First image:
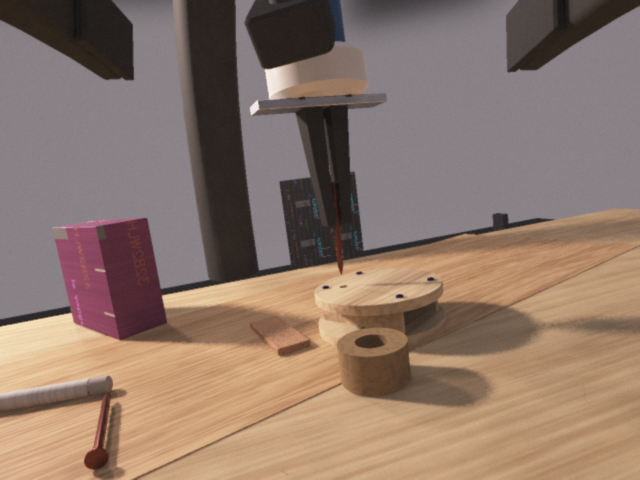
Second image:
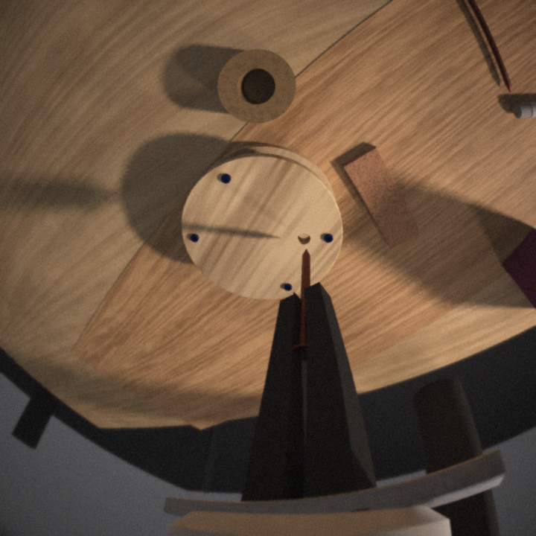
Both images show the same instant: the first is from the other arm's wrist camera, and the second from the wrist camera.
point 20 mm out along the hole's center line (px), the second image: [304, 259]
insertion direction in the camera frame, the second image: [0.08, -0.57, 0.82]
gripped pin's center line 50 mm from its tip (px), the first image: [335, 205]
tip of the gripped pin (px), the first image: [341, 275]
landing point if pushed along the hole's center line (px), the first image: [342, 286]
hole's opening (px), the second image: [303, 238]
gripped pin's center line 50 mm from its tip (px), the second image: [304, 319]
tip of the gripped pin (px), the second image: [306, 249]

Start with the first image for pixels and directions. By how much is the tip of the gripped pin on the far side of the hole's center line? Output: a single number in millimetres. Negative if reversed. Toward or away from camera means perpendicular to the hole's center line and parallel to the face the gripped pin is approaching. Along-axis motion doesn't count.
+1.8

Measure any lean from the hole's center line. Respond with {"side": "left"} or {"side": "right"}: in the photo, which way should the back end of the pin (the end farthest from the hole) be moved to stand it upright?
{"side": "left"}

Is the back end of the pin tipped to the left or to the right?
right

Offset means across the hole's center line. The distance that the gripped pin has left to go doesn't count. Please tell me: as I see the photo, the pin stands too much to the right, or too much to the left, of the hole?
Too much to the left

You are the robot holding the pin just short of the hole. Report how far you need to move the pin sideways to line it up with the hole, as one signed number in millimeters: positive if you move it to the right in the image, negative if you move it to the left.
+0.9 mm
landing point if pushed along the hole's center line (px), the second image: [305, 241]

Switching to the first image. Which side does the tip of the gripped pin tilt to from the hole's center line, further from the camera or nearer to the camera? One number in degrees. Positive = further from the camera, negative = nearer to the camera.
-1
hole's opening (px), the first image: [344, 286]
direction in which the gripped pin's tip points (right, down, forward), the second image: [0.11, -0.59, 0.80]
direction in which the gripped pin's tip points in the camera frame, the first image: [0.09, 0.99, 0.14]
